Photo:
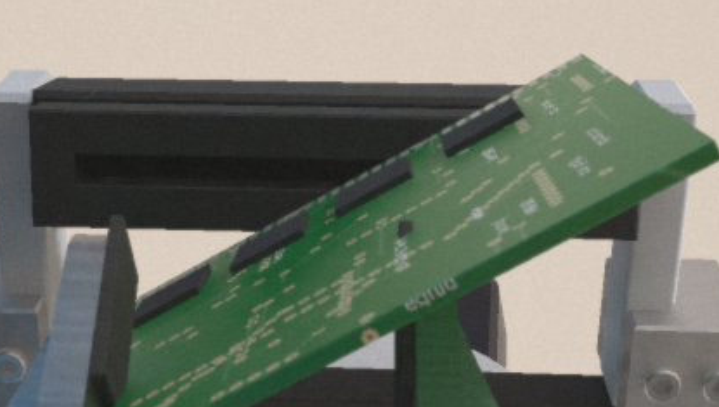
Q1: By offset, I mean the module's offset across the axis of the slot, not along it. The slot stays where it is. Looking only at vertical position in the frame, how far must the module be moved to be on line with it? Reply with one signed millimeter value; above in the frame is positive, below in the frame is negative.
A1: +1.0 mm
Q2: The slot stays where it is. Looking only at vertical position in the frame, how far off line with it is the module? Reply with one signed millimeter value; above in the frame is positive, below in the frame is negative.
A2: -1.0 mm
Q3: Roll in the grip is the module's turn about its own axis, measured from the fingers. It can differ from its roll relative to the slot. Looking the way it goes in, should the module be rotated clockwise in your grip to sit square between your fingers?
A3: Yes
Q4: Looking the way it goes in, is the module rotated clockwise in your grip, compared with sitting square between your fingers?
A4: No
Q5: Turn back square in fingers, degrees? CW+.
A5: +30°
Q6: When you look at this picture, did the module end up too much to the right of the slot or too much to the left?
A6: right
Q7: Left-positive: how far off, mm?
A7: -3.2 mm
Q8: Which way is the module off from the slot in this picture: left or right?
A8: right
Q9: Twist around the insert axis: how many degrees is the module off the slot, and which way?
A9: 30°, counterclockwise
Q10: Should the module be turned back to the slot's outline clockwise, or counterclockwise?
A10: clockwise
